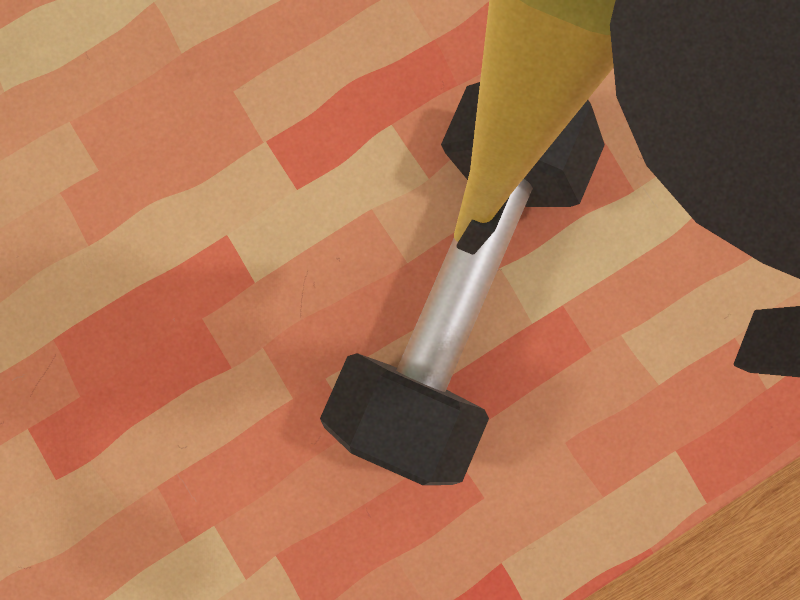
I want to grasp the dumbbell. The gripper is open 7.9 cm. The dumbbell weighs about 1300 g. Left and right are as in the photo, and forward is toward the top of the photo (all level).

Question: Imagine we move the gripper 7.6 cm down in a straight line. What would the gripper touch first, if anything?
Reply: Nothing
